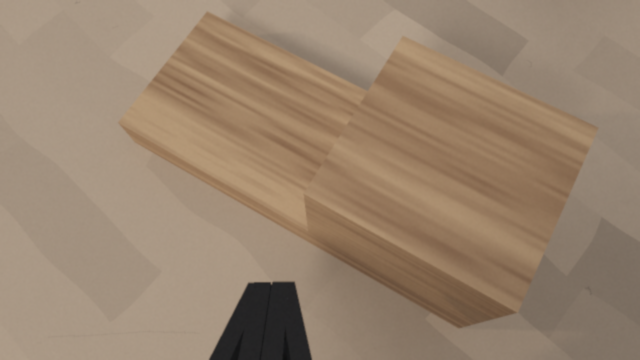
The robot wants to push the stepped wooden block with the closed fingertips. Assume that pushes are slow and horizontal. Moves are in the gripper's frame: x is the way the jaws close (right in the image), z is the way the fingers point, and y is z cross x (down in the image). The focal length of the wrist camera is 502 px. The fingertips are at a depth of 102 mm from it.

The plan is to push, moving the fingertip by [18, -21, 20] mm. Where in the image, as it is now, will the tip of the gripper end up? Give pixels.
[356, 181]

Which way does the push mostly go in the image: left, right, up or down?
up

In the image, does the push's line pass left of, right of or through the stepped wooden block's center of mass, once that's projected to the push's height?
Through it

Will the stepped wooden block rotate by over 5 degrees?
No

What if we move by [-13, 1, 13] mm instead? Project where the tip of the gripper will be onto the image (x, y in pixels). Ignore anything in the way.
[220, 283]

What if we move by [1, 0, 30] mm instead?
[286, 241]

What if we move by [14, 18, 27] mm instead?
[336, 305]

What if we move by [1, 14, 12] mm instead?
[285, 334]
